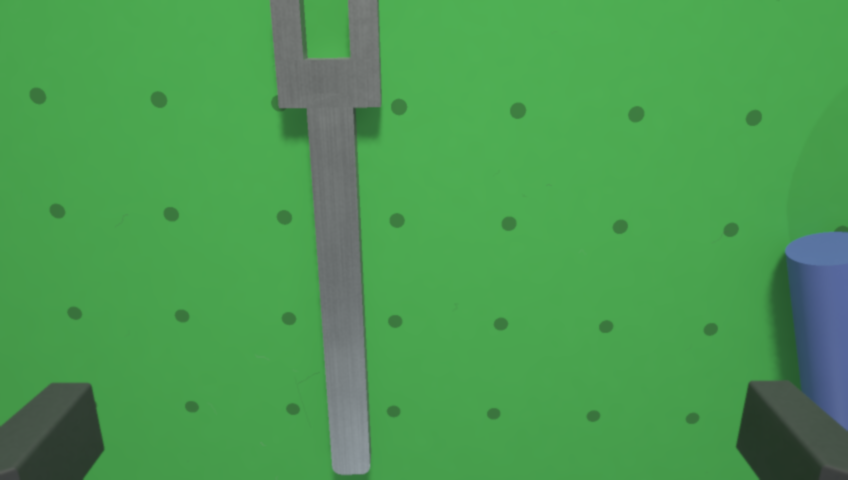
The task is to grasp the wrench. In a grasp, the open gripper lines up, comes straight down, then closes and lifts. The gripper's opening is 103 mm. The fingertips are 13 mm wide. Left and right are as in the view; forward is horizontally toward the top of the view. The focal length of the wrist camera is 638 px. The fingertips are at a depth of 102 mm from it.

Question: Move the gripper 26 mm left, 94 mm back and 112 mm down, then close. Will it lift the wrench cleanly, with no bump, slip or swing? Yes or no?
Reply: Yes

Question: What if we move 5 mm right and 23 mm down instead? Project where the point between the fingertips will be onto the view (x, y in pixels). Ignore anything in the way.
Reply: (446, 346)
